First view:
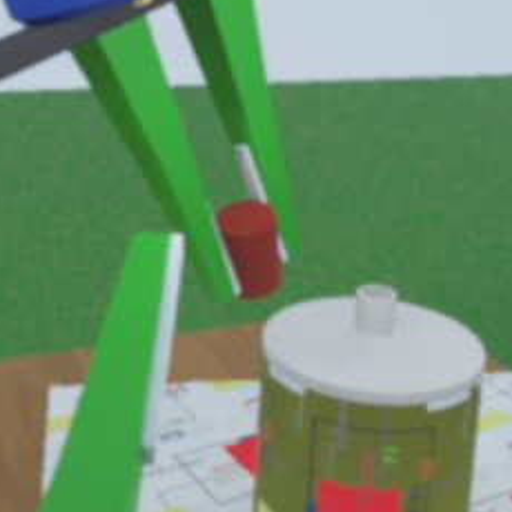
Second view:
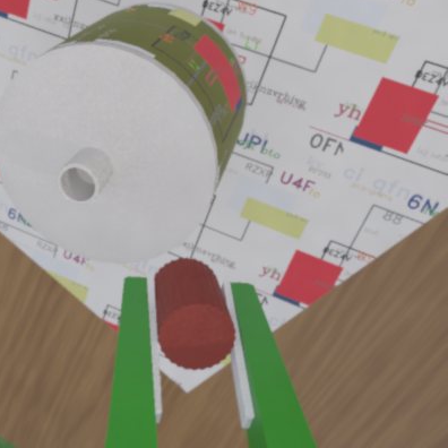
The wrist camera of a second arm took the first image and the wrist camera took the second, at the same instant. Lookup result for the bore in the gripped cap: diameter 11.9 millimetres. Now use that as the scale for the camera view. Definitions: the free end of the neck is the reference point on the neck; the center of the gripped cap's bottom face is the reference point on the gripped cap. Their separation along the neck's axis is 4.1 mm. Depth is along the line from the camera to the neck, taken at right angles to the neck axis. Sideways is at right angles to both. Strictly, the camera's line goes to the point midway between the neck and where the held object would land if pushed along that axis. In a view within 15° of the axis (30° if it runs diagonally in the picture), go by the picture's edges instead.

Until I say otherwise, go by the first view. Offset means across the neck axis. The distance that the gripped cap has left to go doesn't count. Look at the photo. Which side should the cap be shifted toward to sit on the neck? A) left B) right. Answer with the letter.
B

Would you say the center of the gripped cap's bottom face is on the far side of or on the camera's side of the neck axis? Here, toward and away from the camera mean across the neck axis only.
camera's side

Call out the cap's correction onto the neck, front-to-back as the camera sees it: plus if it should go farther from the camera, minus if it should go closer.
+8.8 mm

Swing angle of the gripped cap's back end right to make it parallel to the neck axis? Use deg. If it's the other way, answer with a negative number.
+7

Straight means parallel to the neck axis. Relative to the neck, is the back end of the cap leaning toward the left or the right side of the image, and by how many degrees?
Toward the left side, 7 degrees

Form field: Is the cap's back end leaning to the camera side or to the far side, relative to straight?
The back end leans 20° to the camera side.

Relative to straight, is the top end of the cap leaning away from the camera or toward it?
It leans 20 degrees toward the camera.
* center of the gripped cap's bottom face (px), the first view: (252, 280)
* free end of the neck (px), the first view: (376, 292)
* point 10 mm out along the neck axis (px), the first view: (379, 257)
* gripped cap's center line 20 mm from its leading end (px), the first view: (245, 219)
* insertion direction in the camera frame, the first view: [-0.06, 0.98, 0.19]
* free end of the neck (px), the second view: (77, 184)
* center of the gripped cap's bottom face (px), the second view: (184, 288)
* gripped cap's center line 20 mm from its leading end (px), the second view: (196, 336)
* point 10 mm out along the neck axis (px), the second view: (61, 203)
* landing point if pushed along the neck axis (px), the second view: (188, 278)
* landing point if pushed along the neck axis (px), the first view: (251, 295)

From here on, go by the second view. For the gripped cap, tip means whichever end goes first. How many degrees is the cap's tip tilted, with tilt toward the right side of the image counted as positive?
-14°

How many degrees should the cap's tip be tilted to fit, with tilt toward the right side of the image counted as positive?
14°
